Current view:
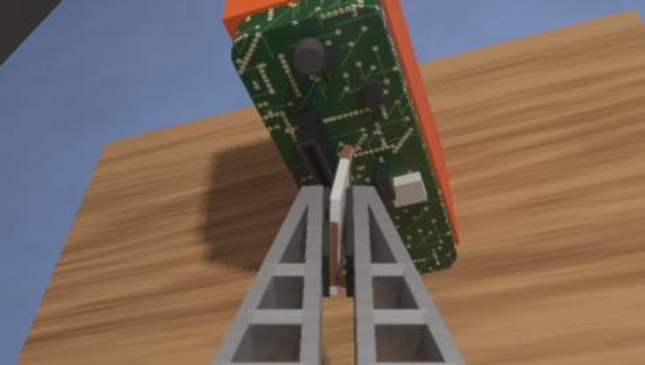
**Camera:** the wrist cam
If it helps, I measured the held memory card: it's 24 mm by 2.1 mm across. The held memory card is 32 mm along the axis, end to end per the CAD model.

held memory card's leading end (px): (347, 187)
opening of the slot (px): (323, 178)
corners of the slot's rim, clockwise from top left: (303, 147), (312, 145), (341, 207), (333, 209)
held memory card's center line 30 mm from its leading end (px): (335, 244)
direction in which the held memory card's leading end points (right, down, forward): [0.10, -0.41, 0.91]
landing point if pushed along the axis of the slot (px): (346, 172)
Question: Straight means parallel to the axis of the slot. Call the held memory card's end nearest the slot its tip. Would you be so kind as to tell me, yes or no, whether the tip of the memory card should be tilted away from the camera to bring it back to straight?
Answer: No
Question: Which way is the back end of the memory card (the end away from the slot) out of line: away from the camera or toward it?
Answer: Toward it
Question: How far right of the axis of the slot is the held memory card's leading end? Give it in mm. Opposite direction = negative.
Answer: 6.3
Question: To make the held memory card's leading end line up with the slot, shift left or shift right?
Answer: left
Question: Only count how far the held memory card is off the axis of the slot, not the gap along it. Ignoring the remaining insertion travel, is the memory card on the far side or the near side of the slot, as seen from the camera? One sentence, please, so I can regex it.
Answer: It is on the near side.
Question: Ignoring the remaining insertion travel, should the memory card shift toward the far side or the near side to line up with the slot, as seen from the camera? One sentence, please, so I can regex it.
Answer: It should shift toward the far side.
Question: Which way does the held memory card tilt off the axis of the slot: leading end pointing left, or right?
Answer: right
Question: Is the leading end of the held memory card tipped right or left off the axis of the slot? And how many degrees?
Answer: right, 6°
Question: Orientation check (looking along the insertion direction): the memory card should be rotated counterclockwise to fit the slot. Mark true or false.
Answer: True
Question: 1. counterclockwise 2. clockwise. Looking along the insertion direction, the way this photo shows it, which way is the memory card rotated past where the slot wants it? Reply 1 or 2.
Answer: 2
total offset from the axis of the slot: 6.7 mm
